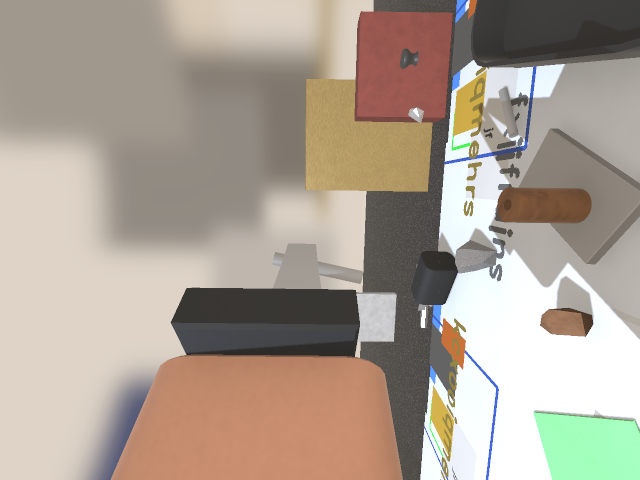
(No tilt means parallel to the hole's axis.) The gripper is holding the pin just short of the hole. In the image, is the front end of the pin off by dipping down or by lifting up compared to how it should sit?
down

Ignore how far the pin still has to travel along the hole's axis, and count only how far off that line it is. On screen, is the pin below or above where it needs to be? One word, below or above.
below

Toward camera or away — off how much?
18.7 mm toward the camera.
